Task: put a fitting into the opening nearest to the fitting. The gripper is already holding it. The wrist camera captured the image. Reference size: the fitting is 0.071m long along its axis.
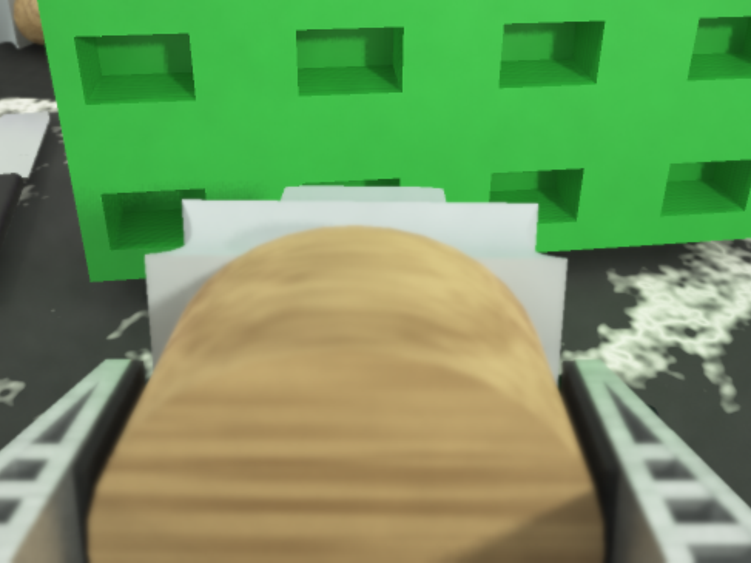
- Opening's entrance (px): x=350, y=62
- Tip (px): x=364, y=223
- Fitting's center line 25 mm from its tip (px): x=360, y=293
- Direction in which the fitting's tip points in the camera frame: [0.00, -0.25, 0.97]
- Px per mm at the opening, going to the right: 3.9
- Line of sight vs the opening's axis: 22 deg
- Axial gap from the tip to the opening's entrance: 67 mm
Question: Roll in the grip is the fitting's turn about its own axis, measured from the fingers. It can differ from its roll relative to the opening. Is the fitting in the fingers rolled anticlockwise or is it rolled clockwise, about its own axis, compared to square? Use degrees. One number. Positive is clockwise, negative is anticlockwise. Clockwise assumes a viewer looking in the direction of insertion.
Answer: 1
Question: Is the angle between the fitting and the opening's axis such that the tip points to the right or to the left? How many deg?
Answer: 5 deg right
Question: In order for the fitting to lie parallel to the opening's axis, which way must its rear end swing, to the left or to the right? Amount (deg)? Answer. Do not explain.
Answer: 5 deg right
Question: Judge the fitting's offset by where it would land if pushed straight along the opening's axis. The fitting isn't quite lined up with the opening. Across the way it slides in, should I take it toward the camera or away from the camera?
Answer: toward
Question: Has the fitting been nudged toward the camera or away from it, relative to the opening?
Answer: Away from it
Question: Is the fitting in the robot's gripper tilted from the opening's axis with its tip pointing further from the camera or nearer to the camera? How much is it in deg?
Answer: 12 deg further
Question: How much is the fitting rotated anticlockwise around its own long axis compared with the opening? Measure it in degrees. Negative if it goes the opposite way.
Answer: -1
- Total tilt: 13 deg
